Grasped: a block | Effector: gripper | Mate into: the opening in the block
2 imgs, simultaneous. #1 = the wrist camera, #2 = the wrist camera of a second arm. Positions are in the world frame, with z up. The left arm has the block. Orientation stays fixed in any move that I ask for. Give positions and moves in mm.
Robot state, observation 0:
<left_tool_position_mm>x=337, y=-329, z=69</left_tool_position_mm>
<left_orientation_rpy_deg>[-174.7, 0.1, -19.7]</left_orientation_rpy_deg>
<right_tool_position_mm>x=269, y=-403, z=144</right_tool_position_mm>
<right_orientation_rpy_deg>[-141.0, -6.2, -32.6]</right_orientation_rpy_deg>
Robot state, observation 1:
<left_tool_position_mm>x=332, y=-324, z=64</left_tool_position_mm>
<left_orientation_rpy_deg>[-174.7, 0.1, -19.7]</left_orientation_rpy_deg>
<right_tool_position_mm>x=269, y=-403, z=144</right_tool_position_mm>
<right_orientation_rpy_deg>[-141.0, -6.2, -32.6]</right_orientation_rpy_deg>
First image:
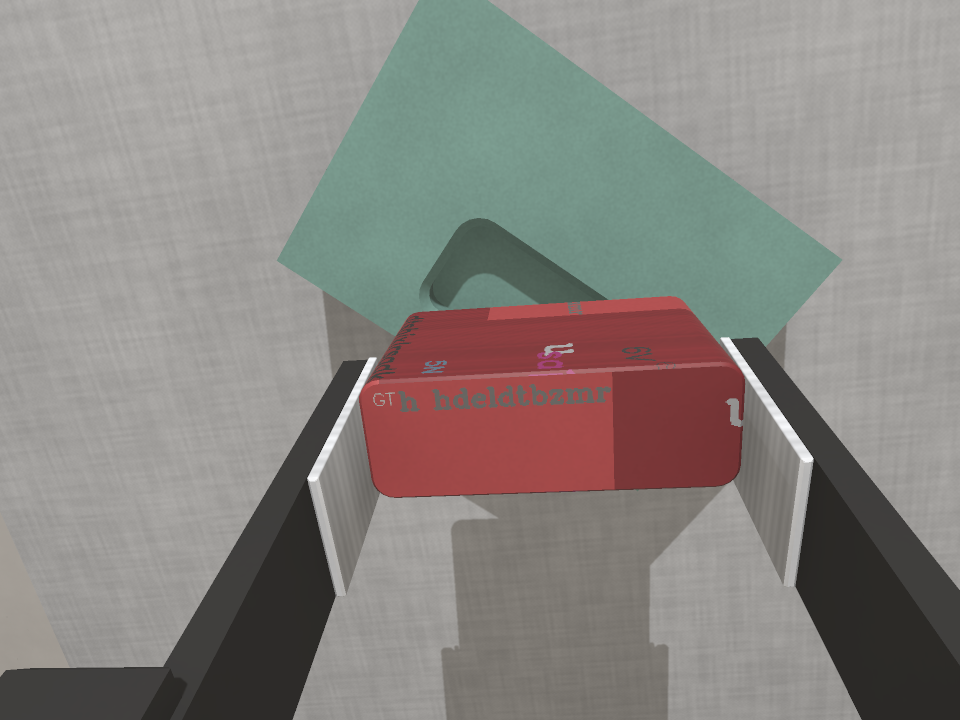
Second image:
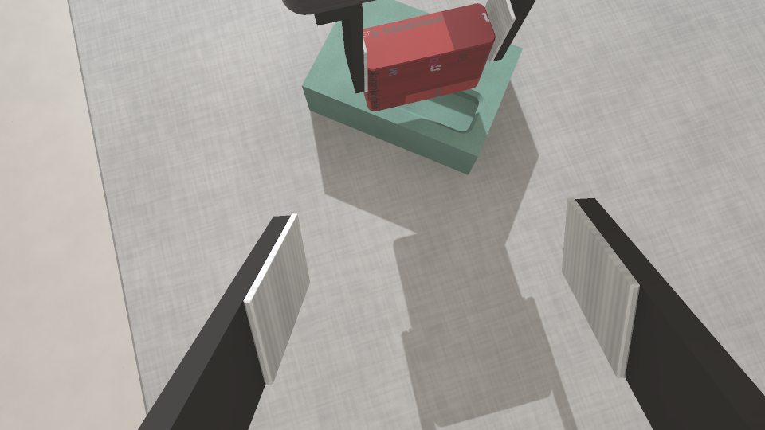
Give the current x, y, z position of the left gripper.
x=332, y=-324, z=64
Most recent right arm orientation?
[-141.0, -6.2, -32.6]
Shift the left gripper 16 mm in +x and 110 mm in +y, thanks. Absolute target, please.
x=348, y=-214, z=64
